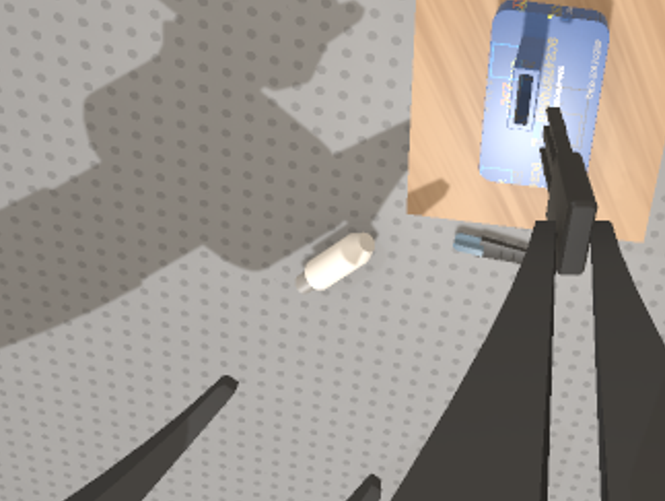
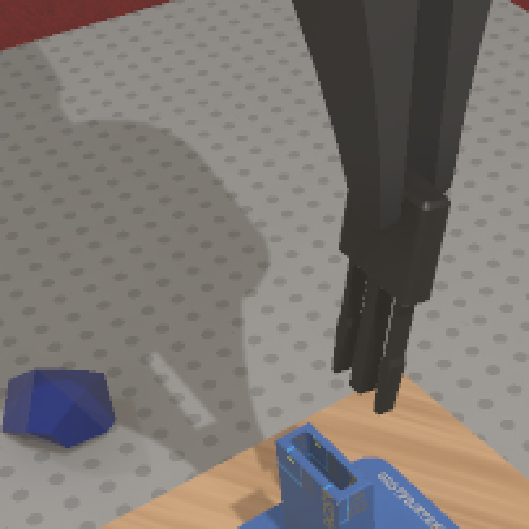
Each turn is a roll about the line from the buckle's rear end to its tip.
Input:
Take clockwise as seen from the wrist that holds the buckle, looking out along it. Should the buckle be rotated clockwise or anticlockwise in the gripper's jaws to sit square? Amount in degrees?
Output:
9.2 degrees anticlockwise
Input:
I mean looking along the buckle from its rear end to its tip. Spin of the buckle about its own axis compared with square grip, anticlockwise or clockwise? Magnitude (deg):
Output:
9.2 degrees clockwise
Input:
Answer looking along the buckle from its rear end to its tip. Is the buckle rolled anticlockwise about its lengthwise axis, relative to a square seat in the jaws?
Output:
no
